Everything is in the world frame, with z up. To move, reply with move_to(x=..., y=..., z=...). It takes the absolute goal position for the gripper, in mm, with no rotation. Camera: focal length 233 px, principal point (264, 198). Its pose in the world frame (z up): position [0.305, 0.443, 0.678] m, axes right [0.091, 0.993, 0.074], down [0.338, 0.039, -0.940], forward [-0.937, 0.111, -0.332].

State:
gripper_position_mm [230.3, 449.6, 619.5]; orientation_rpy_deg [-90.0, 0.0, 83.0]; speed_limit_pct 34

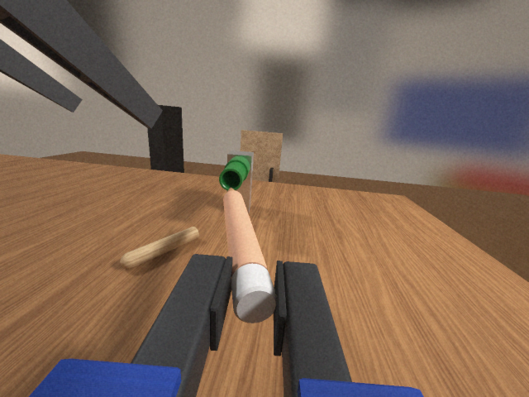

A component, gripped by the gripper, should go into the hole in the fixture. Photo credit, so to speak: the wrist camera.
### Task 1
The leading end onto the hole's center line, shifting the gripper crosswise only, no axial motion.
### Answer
move_to(x=230.0, y=447.3, z=622.8)
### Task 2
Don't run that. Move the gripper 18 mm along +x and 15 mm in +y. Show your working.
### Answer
Now at [230.3, 449.6, 619.5]
Move by [18.0, 15.0, 0.0]
x: 230.3 + 18.0 = 248.3
y: 449.6 + 15.0 = 464.6
z: 619.5 + 0.0 = 619.5
Answer: move_to(x=248.3, y=464.6, z=619.5)
